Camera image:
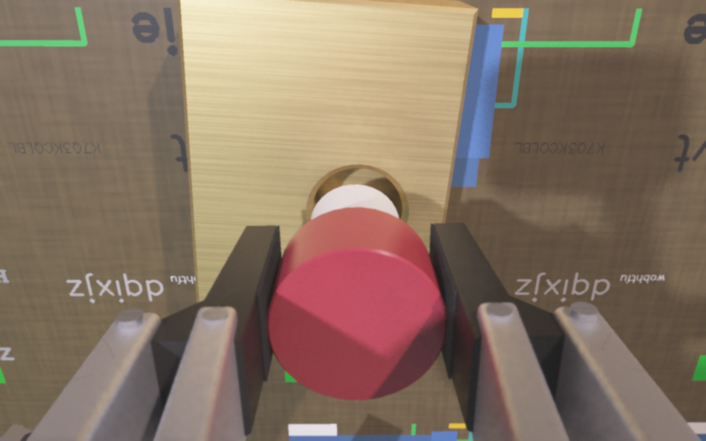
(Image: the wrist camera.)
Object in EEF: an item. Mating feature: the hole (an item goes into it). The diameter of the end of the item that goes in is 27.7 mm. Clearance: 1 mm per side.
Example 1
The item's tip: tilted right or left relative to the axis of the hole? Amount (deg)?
0 degrees

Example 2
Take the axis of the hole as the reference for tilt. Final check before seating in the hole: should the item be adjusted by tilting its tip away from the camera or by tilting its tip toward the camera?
It should be adjusted by tilting its tip 3° toward the camera.

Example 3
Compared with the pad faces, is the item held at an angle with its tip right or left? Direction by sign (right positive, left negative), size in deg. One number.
0

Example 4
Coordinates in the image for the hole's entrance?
(357, 212)

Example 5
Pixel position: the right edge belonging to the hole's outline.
(402, 211)

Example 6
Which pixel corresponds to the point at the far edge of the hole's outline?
(358, 252)

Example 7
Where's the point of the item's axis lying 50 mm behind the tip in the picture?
(356, 315)

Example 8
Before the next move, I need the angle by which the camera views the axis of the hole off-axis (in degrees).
25 degrees

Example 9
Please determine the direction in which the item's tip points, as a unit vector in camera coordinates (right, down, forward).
[-0.01, -0.38, 0.92]

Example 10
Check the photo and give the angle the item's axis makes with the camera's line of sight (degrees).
24 degrees

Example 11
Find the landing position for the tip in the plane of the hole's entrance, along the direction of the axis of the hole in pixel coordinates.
(354, 212)
